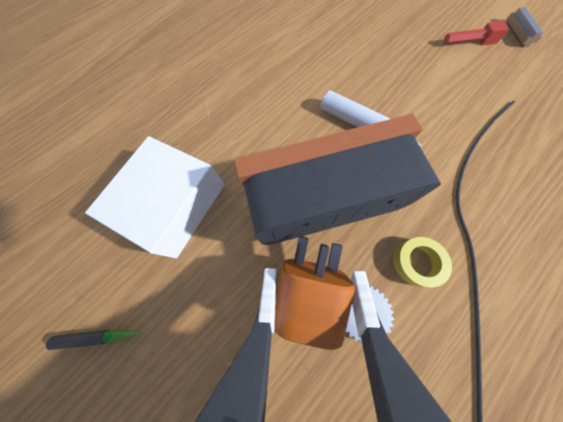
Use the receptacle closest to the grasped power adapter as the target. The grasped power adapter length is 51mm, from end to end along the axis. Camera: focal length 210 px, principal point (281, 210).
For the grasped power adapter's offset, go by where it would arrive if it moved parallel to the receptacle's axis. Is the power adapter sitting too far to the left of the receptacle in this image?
No
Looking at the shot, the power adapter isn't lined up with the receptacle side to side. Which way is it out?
Right
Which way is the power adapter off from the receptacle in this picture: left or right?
right
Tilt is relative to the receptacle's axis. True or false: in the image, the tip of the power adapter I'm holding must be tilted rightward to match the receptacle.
False
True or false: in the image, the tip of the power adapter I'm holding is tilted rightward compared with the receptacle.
True
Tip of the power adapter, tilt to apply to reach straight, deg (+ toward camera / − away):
-17°
